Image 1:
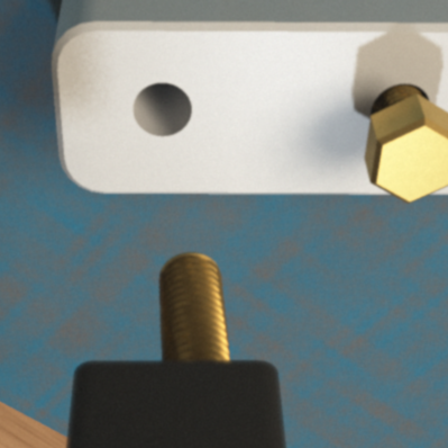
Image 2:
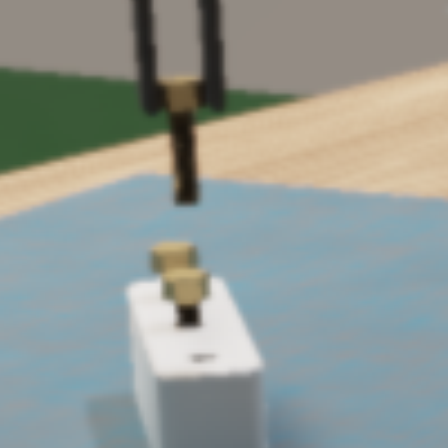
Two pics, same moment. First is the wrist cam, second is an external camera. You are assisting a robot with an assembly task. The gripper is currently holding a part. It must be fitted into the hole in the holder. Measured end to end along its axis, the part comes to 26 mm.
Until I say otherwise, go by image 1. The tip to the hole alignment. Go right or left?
left

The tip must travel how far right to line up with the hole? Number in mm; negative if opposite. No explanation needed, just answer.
-2.9

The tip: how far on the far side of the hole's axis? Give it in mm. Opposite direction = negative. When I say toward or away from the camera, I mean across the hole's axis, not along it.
-0.5

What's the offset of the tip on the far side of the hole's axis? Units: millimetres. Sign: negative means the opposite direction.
-0.5

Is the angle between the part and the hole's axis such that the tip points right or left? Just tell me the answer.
left

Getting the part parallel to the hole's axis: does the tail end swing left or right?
left
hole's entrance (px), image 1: (162, 110)
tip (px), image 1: (189, 275)
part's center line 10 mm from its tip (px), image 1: (194, 346)
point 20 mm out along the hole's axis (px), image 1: (160, 207)
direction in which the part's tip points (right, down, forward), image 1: [-0.03, -0.70, 0.71]
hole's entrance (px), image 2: (201, 357)
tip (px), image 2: (187, 203)
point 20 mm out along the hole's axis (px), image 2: (195, 264)
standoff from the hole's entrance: 32.2 mm
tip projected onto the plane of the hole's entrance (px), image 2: (197, 354)
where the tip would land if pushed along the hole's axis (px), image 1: (187, 105)

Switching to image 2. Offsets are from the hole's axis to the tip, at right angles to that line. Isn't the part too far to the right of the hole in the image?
No

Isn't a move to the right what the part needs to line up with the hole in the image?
Yes
